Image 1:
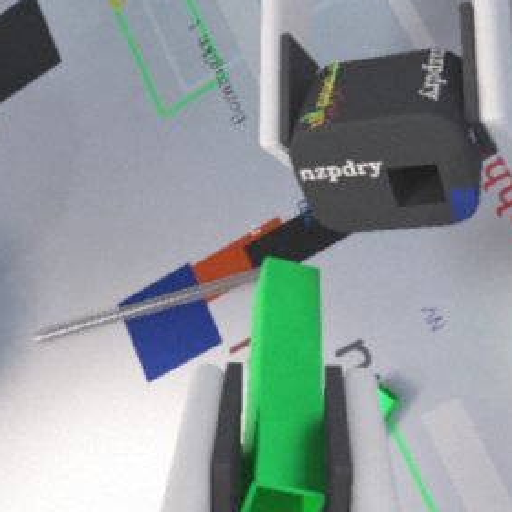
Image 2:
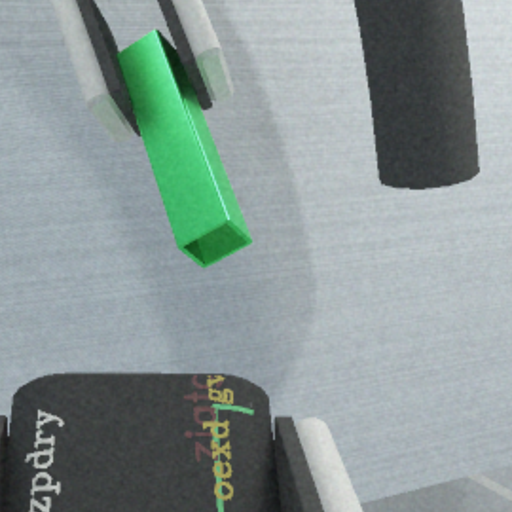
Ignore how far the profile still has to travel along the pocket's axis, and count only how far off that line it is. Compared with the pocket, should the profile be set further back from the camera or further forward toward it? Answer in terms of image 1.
Further forward
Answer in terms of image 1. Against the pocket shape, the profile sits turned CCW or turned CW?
CW
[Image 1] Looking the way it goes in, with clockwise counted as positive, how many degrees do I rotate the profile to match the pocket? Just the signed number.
-32
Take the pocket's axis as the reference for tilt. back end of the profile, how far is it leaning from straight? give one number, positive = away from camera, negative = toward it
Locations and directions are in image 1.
-10°
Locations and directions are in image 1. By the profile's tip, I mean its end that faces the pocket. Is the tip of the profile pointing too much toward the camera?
No
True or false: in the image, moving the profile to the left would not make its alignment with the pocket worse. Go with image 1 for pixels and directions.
False
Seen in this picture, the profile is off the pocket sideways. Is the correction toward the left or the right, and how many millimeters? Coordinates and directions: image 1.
Toward the right, 20 mm
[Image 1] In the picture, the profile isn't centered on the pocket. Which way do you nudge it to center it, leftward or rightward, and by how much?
Rightward, 20 mm
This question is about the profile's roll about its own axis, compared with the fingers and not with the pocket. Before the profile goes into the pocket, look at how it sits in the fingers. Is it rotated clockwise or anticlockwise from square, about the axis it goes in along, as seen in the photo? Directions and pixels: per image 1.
It's rotated clockwise from square.
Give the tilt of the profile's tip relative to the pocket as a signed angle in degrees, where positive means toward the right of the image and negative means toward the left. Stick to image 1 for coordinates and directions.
-10°
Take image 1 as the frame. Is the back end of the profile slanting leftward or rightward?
It slants rightward.
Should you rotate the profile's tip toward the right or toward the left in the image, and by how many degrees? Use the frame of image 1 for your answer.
Toward the right, 10°
